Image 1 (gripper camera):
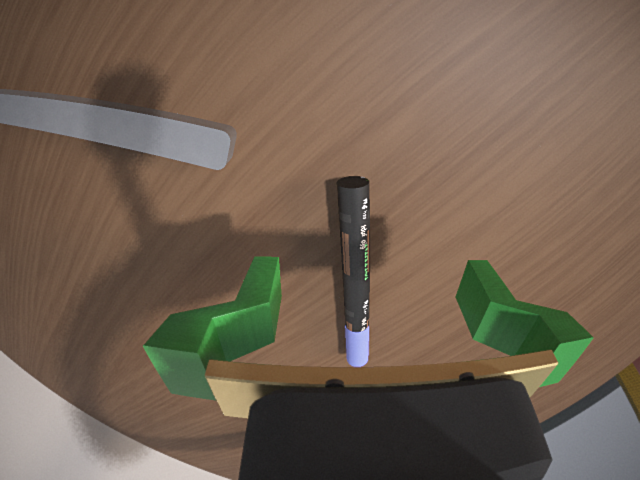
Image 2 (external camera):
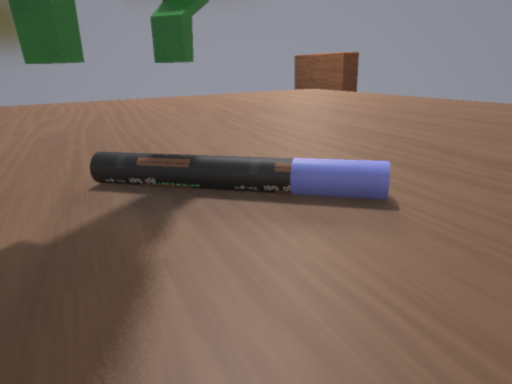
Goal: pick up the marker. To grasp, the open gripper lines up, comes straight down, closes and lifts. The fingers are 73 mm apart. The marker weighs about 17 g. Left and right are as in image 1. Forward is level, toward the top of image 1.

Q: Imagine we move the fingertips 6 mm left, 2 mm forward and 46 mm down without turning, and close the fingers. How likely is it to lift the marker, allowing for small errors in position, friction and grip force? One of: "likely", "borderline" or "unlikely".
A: borderline

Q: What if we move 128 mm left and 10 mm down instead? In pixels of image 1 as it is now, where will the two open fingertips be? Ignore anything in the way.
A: (56, 254) and (163, 260)

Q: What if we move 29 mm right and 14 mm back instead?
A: (353, 304) and (507, 300)

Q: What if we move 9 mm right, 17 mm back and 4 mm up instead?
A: (303, 315) and (470, 313)

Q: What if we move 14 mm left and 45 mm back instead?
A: (259, 348) and (409, 350)

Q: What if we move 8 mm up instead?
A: (277, 290) and (467, 291)

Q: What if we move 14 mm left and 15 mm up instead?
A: (238, 302) and (440, 305)

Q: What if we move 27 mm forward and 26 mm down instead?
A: (283, 186) and (454, 192)

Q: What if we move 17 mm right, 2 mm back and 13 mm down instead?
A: (324, 261) and (483, 263)
